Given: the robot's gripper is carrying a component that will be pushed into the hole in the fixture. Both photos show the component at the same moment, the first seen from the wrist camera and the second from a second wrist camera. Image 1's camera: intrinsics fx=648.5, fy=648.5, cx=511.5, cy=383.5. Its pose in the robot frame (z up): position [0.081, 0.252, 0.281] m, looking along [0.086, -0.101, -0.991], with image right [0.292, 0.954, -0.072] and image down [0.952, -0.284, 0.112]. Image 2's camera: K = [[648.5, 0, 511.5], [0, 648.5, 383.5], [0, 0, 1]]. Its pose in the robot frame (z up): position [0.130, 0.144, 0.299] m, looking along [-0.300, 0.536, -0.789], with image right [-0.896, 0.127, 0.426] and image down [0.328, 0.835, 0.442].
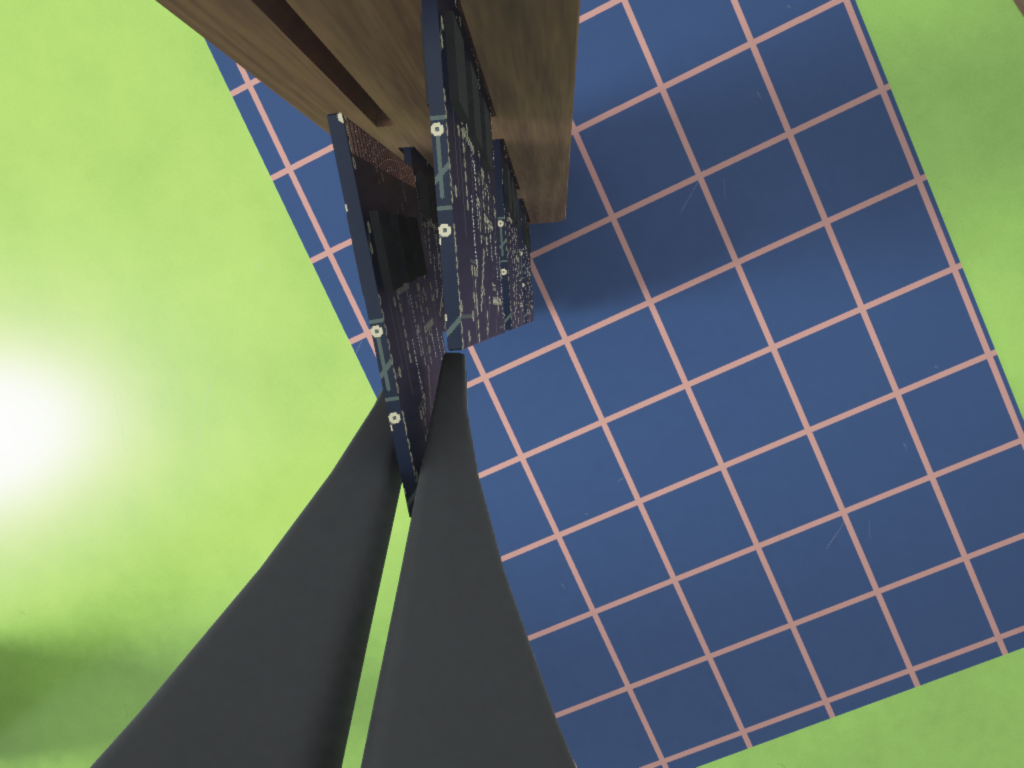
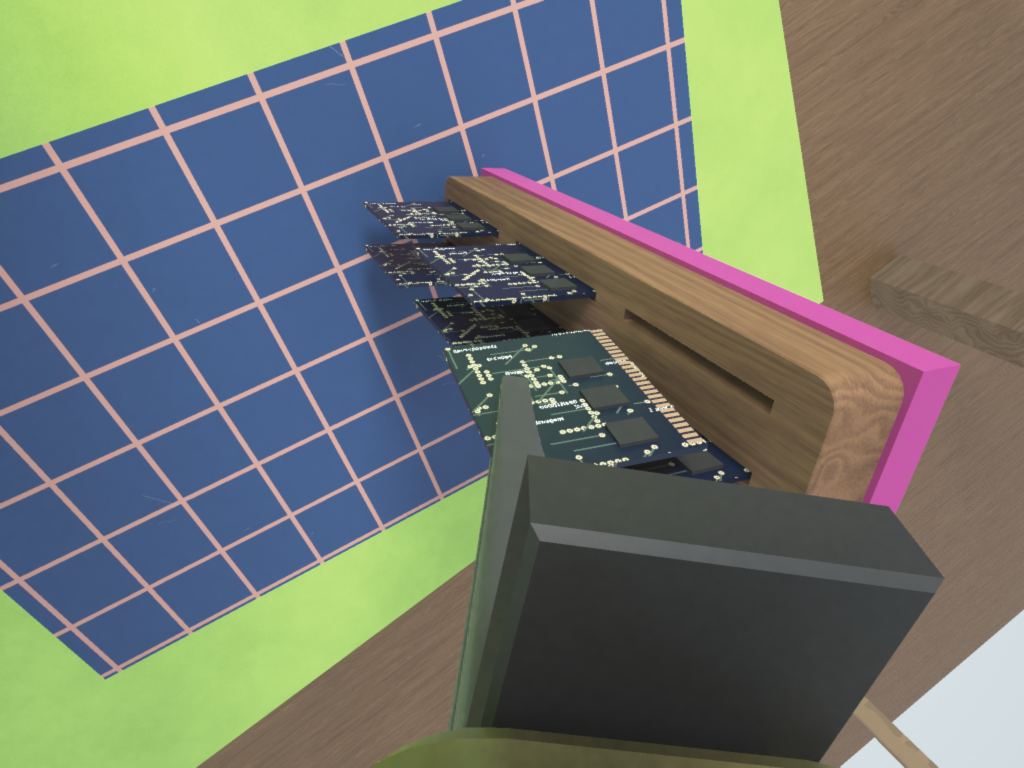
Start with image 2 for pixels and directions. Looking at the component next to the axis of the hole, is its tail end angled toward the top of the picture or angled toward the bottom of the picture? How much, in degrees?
0 degrees
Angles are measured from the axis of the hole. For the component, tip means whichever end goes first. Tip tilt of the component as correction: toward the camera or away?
As correction, the tip should be tilted 9° away from the camera.
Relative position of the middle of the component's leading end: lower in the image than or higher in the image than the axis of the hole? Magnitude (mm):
Lower, 5.2 mm
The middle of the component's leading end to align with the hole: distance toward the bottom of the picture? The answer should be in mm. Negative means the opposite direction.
-5.2
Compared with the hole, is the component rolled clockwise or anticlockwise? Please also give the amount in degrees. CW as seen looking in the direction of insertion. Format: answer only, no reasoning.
Clockwise, 4 degrees
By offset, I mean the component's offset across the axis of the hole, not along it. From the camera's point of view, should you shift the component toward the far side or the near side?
The near side
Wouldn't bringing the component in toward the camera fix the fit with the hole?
Yes
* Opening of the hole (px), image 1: (334, 70)
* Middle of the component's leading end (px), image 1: (381, 147)
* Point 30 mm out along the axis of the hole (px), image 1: (353, 280)
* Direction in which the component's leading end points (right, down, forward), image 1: [-0.15, -0.96, -0.22]
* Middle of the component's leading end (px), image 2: (647, 381)
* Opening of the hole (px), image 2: (688, 354)
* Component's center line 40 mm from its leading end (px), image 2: (494, 405)
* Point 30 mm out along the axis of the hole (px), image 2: (586, 368)
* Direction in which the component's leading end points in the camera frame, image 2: [0.95, -0.14, 0.28]
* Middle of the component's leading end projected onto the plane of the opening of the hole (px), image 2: (683, 375)
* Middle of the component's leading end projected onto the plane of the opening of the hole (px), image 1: (374, 66)
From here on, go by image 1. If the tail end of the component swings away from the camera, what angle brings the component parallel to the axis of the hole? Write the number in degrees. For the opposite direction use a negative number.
-6
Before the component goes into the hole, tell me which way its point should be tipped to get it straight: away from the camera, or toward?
Away
